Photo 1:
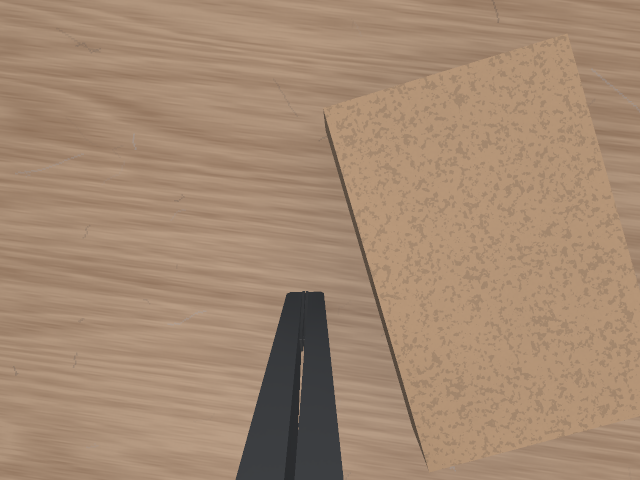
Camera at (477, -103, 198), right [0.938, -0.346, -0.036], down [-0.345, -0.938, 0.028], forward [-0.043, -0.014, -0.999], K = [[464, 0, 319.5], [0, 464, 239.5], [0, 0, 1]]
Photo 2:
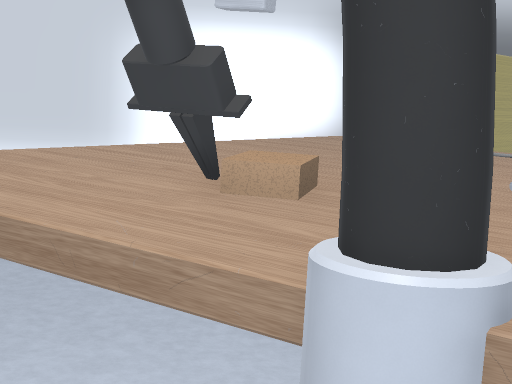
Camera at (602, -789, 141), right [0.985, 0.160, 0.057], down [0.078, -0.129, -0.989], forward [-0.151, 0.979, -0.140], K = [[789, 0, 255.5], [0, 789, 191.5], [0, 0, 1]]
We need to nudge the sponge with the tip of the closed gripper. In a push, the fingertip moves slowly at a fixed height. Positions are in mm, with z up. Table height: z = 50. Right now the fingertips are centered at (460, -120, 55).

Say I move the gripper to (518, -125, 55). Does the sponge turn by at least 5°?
No.

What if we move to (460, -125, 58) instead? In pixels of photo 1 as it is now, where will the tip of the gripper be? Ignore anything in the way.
(311, 313)

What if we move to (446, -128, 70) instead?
(264, 348)
